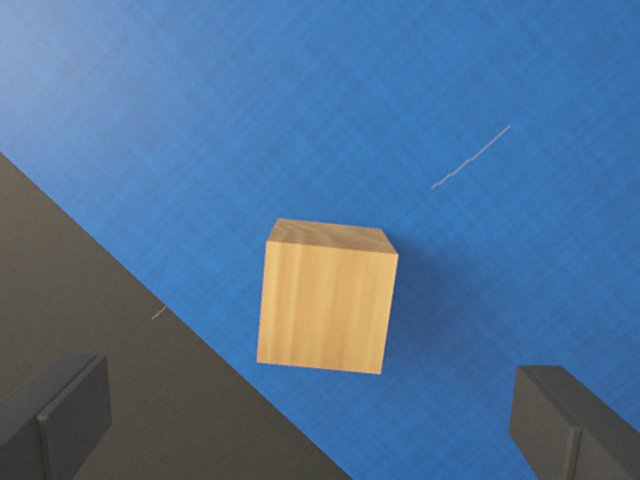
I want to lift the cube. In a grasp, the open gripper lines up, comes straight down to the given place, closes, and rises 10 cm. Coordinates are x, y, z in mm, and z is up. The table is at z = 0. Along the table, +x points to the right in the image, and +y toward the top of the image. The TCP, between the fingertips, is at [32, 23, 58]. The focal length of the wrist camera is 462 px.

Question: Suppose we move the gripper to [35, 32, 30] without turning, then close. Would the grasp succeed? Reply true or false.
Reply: true

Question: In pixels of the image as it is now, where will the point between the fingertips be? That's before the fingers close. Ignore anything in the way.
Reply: [323, 312]

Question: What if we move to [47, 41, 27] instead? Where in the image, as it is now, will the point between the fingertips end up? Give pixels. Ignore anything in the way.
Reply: [365, 274]

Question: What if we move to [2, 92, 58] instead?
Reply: [146, 64]

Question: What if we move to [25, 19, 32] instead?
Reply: [287, 357]
